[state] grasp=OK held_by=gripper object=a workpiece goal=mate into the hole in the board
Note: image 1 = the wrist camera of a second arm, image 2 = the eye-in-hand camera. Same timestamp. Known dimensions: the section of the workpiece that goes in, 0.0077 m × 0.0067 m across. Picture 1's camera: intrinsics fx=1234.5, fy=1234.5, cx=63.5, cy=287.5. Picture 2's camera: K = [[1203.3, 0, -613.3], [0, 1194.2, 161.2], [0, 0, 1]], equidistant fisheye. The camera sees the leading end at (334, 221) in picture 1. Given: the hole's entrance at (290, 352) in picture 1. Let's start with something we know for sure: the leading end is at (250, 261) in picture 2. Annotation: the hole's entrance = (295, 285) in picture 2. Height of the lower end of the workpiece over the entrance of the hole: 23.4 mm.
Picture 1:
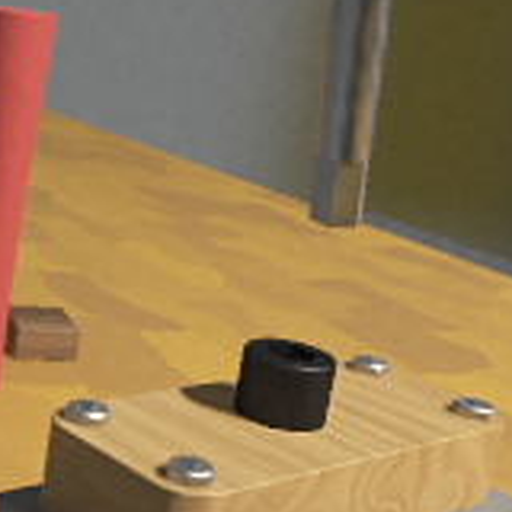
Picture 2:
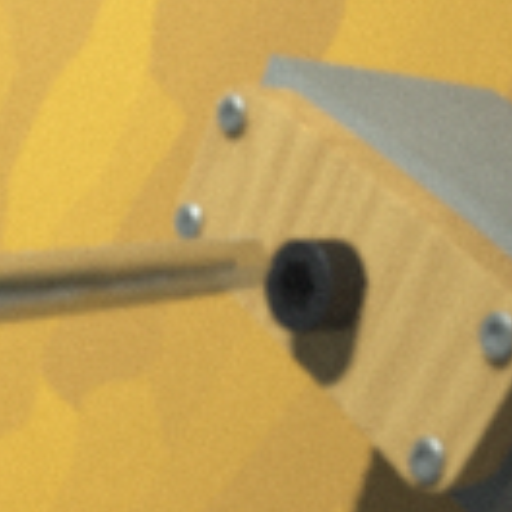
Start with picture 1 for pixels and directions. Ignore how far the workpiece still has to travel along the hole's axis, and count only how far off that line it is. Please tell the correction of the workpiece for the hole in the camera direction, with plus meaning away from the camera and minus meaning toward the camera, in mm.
+11.0 mm

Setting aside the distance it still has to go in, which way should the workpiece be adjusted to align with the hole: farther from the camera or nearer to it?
Farther

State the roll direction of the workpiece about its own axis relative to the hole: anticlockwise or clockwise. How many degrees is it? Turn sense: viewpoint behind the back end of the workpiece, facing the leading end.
0°

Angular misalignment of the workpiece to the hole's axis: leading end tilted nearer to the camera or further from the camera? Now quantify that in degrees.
Further, 10°

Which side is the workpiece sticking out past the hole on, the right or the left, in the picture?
right

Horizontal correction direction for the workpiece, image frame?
left

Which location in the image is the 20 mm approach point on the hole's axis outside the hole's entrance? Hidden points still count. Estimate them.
(314, 227)

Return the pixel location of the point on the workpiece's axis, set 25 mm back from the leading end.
(355, 45)

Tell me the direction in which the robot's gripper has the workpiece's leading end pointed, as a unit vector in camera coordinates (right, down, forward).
[-0.02, 0.91, 0.41]

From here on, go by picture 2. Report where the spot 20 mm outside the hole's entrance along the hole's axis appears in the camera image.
(212, 287)

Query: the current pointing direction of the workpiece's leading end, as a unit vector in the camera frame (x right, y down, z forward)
[0.95, 0.00, 0.31]

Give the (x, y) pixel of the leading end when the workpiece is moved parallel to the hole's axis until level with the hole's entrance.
(347, 261)

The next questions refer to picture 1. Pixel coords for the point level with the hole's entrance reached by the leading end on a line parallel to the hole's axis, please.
(304, 376)

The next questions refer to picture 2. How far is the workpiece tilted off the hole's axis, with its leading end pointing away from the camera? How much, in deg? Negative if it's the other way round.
11

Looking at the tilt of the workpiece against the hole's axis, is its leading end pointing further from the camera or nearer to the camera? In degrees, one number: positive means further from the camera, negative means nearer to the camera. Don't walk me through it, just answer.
11

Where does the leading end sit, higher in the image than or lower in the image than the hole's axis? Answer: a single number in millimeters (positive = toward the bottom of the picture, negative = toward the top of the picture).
-3.5

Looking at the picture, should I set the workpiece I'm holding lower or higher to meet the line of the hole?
lower
